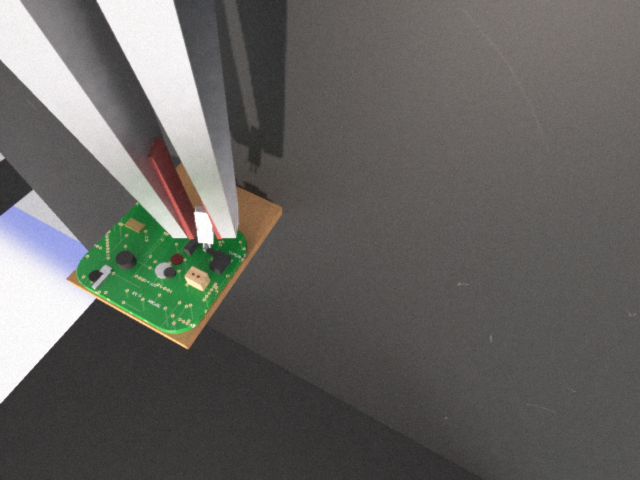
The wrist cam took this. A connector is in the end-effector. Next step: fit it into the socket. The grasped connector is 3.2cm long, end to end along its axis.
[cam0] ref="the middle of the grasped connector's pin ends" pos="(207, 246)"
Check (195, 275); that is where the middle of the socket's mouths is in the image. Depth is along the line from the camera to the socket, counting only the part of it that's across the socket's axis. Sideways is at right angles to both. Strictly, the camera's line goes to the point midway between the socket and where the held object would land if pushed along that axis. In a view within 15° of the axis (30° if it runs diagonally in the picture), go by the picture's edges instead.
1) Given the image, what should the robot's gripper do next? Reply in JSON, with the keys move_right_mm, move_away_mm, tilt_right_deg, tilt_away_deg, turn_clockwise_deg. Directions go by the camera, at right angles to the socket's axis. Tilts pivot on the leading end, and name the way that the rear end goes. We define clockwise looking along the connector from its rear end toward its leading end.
{"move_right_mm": -9.3, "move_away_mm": -6.2, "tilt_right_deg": -6, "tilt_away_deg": 6, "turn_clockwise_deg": 26}
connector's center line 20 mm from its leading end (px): (205, 224)
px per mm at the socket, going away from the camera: 1.9
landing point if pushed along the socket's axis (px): (210, 256)
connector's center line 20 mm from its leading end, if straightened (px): (198, 222)
